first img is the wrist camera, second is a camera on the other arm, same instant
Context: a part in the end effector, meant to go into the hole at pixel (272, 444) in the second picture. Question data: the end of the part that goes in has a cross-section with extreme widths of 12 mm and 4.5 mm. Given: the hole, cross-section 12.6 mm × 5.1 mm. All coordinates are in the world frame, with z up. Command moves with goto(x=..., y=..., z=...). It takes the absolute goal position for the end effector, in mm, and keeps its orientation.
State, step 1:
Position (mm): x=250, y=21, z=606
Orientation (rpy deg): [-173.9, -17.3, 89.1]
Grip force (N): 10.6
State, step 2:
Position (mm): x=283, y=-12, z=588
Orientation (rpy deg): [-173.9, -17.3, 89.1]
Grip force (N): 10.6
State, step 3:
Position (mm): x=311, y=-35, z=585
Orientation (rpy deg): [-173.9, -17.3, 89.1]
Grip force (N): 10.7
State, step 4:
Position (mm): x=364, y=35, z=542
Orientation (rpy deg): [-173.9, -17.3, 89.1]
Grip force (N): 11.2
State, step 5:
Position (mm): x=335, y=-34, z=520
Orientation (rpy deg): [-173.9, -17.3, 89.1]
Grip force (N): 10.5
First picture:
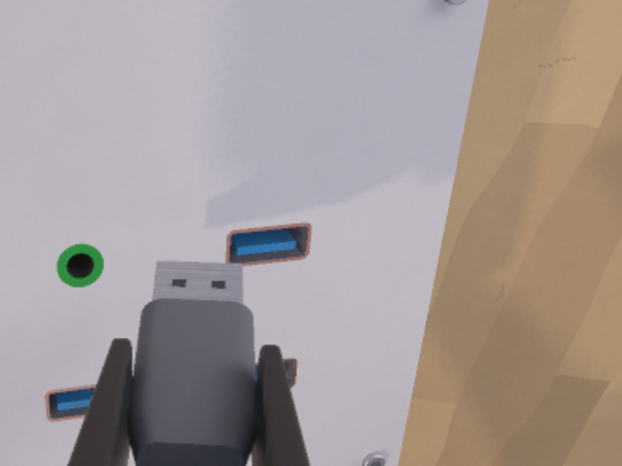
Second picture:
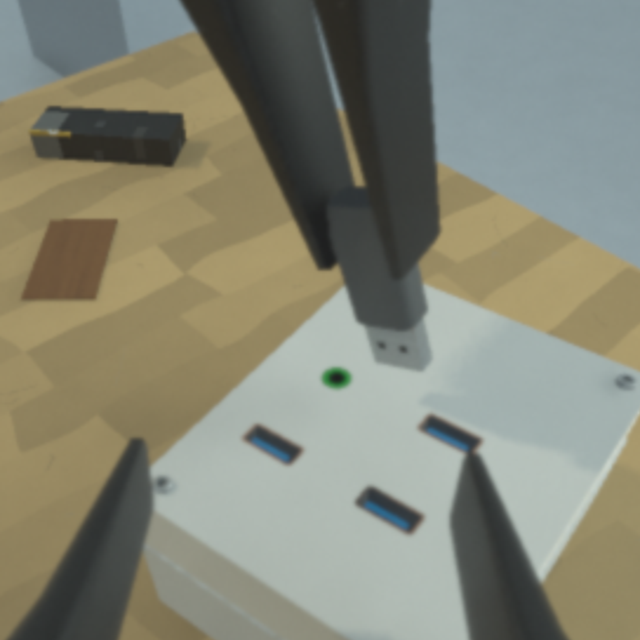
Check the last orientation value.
[-173.9, -17.3, 89.1]

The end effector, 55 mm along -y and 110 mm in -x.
goto(x=225, y=-89, z=520)

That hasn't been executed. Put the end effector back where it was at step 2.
goto(x=283, y=-12, z=588)

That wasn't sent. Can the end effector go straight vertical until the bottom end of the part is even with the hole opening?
goto(x=335, y=-34, z=508)
